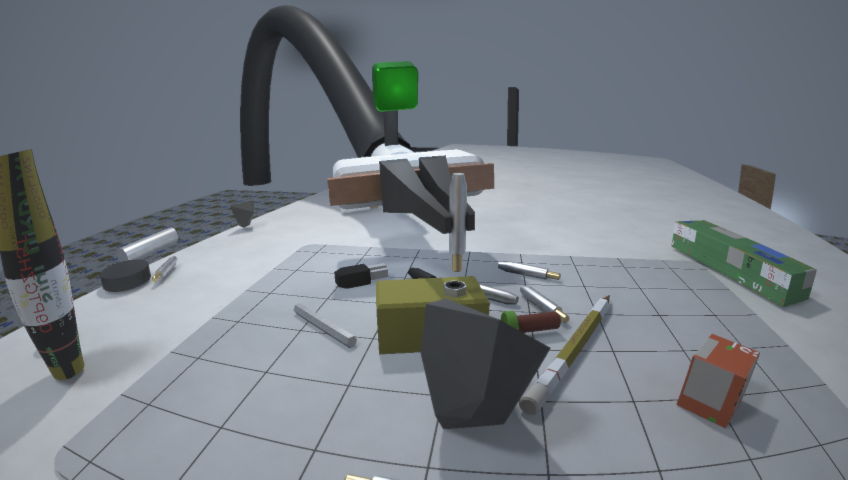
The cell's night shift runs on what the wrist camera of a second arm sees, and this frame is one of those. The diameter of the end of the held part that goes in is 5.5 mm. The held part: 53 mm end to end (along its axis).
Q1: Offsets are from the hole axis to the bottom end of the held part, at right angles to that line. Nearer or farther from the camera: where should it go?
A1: farther

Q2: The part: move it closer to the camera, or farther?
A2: Farther

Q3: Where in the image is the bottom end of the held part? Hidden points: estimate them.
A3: (456, 270)

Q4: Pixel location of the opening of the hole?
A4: (455, 284)

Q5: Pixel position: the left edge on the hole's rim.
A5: (449, 284)

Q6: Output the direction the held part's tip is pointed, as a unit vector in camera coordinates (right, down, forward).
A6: [0.00, 0.95, 0.30]

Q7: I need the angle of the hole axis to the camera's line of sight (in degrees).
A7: 66.3

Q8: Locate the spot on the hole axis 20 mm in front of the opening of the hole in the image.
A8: (455, 250)

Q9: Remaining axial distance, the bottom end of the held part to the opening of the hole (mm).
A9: 9.6 mm

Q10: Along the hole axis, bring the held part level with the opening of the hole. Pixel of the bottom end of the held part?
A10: (456, 287)

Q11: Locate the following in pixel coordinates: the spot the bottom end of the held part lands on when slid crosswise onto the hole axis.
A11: (455, 268)
